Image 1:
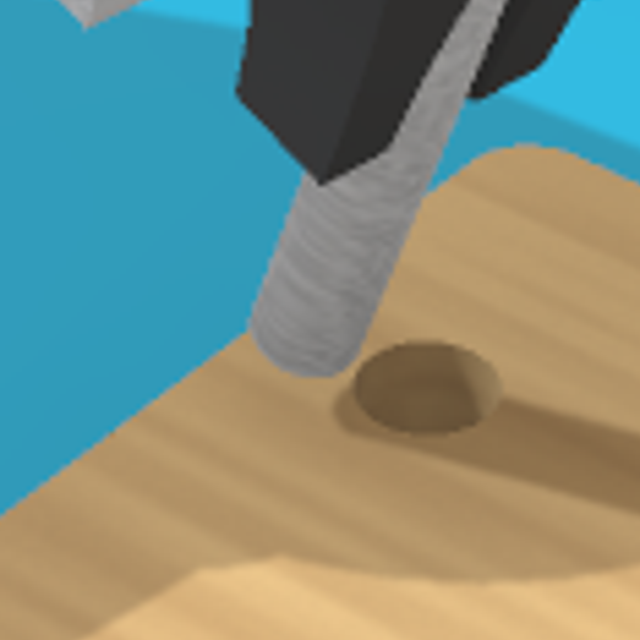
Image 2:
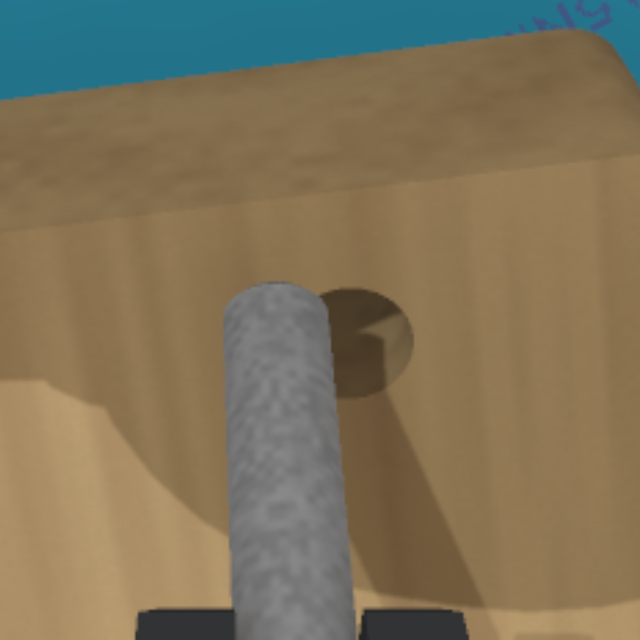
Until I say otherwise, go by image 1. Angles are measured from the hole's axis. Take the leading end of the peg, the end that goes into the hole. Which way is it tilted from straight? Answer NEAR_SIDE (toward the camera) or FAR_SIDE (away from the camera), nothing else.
FAR_SIDE

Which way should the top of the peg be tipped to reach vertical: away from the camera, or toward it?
away

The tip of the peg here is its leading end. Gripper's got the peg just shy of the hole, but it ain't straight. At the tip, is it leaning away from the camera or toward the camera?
Away

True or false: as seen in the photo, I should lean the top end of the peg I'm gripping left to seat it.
True

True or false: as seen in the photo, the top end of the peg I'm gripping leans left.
False

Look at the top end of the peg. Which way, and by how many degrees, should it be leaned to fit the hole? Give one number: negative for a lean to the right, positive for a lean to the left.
+14°

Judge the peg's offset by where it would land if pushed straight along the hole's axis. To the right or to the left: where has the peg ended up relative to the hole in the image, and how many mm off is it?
To the left, 9 mm

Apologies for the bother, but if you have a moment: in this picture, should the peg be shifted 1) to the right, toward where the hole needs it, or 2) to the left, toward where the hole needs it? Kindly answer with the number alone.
1
